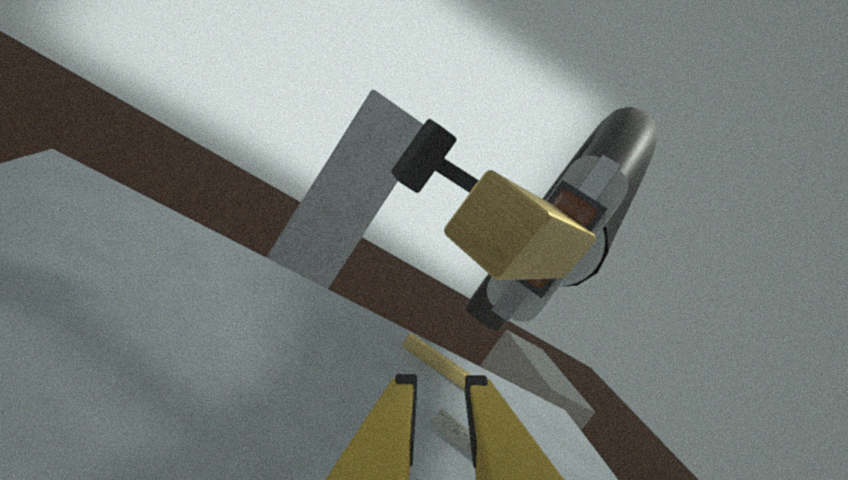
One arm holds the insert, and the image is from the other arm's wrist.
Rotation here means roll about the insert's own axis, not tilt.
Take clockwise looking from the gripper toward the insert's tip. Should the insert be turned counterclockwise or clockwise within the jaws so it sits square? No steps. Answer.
clockwise
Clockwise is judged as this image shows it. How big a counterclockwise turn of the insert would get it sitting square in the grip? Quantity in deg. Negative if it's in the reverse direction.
4.1
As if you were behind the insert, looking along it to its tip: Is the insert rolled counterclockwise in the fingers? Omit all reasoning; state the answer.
yes
